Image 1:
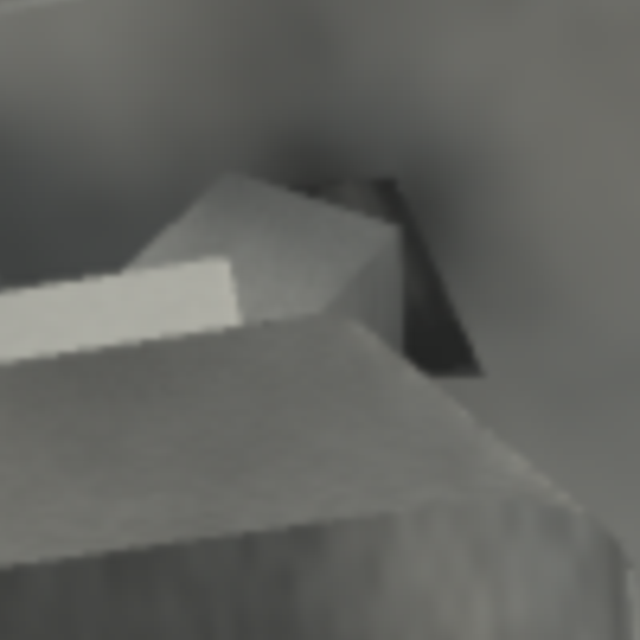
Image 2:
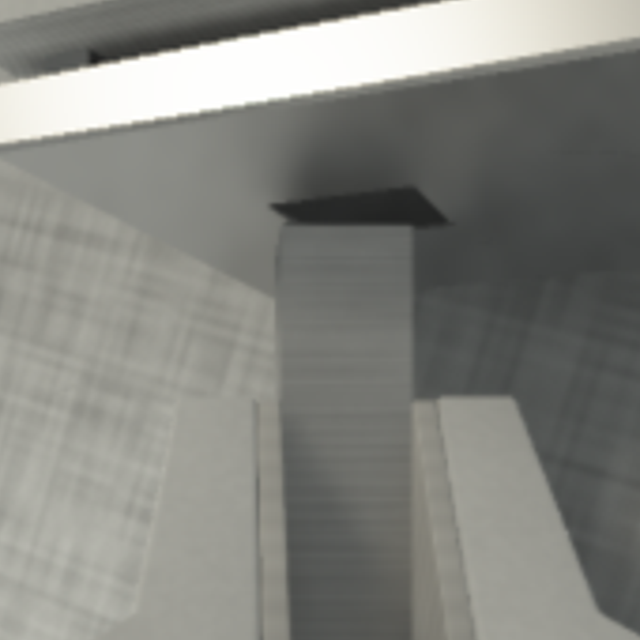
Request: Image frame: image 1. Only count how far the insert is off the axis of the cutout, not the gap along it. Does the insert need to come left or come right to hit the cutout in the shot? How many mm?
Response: Right, 1.2 mm
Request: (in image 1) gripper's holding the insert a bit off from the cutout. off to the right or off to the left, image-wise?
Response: to the left
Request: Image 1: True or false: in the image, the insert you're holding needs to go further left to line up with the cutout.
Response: False
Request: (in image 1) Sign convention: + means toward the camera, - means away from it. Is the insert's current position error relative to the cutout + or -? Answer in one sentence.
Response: The error is +.
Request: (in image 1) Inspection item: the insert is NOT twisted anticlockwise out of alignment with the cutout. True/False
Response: True
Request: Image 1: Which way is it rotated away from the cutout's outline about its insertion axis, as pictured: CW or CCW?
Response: CW
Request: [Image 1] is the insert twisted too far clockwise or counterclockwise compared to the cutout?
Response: clockwise
